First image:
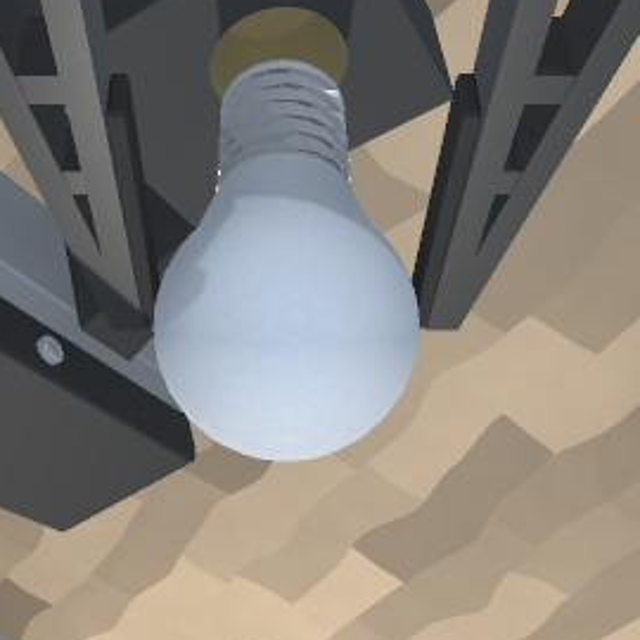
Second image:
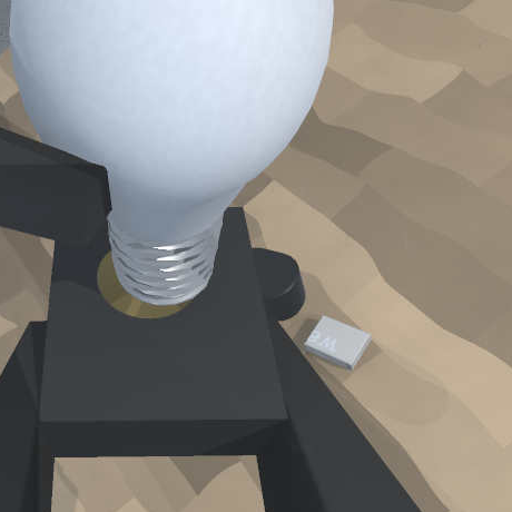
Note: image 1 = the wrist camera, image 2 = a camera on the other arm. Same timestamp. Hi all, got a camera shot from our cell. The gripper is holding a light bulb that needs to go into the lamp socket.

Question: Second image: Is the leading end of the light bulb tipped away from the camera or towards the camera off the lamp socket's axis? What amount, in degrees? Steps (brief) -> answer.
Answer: Leading end at (163, 265)
30 mm back along its center line: (165, 106)
If it were straight, that would be at (182, 92)
The difference has a component of 13.4 px towards the camera
At about 5.12 px/mm, that's 13.4 / 5.12 = 2.6 mm
Its back end leans asin(2.6 / 30) = 5° that way, so its leading end points away from the camera
Answer: Away, 5 degrees

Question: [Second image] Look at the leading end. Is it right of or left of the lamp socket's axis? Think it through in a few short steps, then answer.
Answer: Leading end at (163, 265), lamp socket at (147, 276)
Gap along the axis ≈ 4.6 mm
Pushed straight in, it lands at (161, 282)
Its miss has a component of 14.1 px right
Scale that way ≈ 5.58 px/mm
Offset = 14.1 / 5.58 = 2.5 mm
Answer: Right

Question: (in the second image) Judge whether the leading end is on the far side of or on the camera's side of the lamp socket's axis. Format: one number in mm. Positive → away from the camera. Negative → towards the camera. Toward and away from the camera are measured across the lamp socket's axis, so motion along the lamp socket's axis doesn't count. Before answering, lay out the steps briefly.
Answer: The second image: leading end at (163, 265), lamp socket at (147, 276)
The first image: leading end at (282, 108), lamp socket at (278, 66)
Let g be the gap along the axis, d the offset away from the second image's camera, and s the offset to the right in the second image
s ≈ 2.5 mm
In the second image it looks 1.9 mm out along the axis: 0.63 g + 0.78 d - 0.02 s = 1.9
In the first image it looks 5.1 mm out along the axis: 0.66 g - 0.2 d + 0.72 s = 5.1
Solving: g = 4.6 mm, d = -1.2 mm
Answer: -1.2
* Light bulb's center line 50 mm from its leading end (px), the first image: (287, 436)
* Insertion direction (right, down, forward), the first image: [-0.10, -0.88, 0.47]
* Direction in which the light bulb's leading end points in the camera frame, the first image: [0.00, -0.87, 0.49]
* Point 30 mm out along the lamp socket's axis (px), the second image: (158, 122)
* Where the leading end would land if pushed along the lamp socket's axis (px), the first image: (278, 83)
